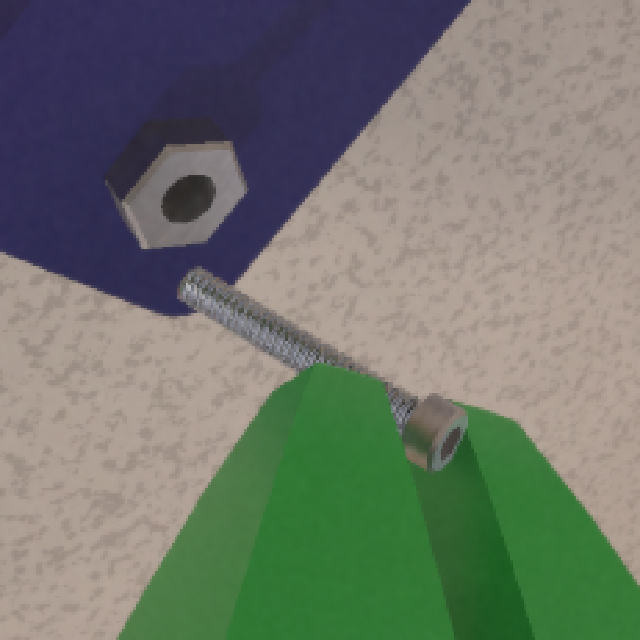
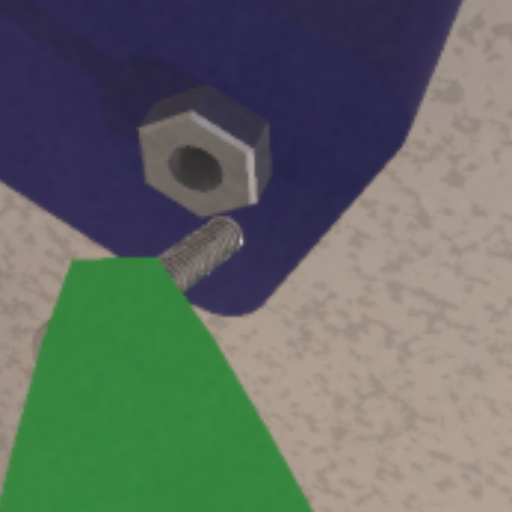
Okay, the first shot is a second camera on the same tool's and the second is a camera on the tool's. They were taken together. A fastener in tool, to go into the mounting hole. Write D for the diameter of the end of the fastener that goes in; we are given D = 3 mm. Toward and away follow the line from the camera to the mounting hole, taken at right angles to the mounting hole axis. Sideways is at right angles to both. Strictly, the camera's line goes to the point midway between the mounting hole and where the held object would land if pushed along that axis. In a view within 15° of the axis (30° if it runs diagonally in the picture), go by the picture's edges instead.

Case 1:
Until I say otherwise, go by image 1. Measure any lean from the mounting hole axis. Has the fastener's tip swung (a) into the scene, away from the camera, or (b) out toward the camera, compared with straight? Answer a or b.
b
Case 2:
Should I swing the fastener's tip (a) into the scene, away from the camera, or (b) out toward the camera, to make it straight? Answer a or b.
a
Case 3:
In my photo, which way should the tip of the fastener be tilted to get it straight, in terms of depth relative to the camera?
Away from the camera
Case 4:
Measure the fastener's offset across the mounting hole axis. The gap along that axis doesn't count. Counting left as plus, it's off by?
3.6 mm
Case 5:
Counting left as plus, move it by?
-3.6 mm
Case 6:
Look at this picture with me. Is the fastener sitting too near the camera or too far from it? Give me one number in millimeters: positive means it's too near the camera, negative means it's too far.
-2.4 mm
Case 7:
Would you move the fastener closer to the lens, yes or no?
Yes
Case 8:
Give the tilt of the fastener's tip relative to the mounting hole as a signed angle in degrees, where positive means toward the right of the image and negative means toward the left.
-20°
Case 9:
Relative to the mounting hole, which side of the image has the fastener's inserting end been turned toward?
Left
